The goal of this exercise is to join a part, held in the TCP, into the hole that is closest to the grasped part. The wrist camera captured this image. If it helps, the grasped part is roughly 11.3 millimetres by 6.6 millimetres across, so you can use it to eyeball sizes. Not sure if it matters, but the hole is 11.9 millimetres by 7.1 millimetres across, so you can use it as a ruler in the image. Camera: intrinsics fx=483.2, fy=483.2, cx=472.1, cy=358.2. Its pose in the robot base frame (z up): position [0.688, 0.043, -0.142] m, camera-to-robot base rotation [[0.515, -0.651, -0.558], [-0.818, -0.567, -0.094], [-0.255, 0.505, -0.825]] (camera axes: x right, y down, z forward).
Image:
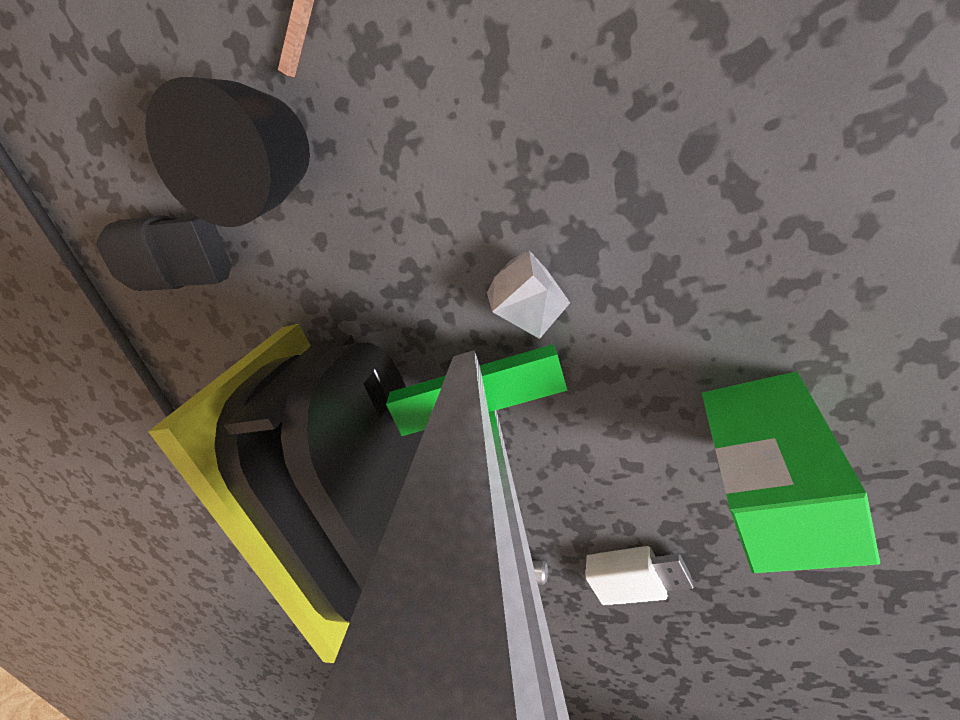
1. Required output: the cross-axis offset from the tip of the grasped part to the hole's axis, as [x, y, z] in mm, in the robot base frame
[3.8, 4.7, -2.0]
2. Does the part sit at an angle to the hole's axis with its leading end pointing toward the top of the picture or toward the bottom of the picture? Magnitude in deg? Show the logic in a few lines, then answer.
Leading end at (395, 413)
30 mm back along its center line: (495, 385)
If it were straight, that would be at (493, 401)
The difference has a component of 15.3 px toward the top of the picture
At about 3.71 px/mm, that's 15.3 / 3.71 = 4.1 mm
Its tail end leans asin(4.1 / 30) = 8° that way, so its leading end points toward the bottom of the picture
So: 8° down
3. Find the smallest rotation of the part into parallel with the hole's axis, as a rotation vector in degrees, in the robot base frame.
[-9, -12, 0]
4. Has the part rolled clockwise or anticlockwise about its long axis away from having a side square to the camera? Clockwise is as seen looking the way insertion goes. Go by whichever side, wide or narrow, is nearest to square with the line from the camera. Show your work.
Across its leading end, its midline runs from (388, 397) to (403, 429)
Square to the camera, that would run from (390, 394) to (401, 433)
So it's rolled about 29° anticlockwise
So: Anticlockwise
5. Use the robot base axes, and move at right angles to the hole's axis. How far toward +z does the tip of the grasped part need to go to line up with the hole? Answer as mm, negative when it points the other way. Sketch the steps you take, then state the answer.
Move toward the bottom of the picture ≈ -6.2 mm, along [-0.53, -0.67, 0.52]
Move further from the camera ≈ -1.5 mm, along [-0.33, -0.41, -0.85]
z: -6.2 × 0.52 + -1.5 × -0.85 = -1.9 mm
So: -1.9
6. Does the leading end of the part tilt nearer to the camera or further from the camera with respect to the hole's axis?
Nearer
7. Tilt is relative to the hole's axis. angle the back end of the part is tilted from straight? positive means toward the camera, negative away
-13°
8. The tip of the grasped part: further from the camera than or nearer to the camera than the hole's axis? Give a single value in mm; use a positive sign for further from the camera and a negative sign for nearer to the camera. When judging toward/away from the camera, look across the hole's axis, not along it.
1.5
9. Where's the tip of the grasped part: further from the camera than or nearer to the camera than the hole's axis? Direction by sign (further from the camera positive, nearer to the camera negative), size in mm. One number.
1.5
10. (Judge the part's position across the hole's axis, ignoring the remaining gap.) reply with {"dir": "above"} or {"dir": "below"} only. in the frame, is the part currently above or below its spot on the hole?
{"dir": "below"}
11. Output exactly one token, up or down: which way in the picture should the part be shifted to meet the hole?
up
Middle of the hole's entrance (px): (377, 394)
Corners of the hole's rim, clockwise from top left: (374, 370), (390, 403), (380, 418), (363, 384)
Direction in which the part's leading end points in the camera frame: [-0.95, 0.28, 0.15]
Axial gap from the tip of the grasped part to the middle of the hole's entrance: 4.2 mm
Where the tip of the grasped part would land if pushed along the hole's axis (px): (383, 415)
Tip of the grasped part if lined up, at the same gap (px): (390, 392)
